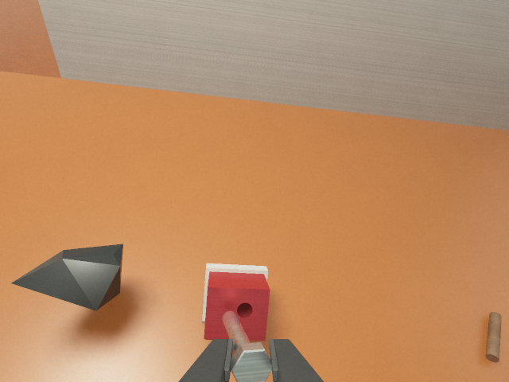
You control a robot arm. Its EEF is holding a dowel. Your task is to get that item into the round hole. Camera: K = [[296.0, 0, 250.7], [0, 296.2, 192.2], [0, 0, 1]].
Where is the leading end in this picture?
[229, 317]
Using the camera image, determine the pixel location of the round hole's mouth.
[244, 310]
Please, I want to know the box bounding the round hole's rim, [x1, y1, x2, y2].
[237, 302, 252, 317]
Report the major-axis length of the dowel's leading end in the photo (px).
15 px
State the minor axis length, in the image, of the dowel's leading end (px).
13 px
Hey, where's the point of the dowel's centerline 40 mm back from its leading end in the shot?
[248, 360]
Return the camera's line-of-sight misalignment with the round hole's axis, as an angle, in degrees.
28°
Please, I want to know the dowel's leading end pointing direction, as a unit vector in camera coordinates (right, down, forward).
[-0.27, -0.02, 0.96]
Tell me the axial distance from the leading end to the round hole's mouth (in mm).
7.3 mm
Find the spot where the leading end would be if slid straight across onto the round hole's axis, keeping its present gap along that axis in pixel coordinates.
[245, 317]
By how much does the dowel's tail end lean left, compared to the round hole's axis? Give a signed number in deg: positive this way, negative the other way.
-10
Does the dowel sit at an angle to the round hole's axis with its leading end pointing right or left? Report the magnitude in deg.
left, 10°
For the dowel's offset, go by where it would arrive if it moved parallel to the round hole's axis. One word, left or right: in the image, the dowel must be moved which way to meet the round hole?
right
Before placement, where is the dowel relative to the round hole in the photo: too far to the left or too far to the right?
It's too far to the left.
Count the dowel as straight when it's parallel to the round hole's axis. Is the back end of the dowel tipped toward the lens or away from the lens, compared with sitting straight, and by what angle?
Toward the lens, 4°
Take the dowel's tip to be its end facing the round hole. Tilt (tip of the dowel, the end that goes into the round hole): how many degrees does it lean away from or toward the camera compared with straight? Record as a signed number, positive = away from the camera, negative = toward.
4°
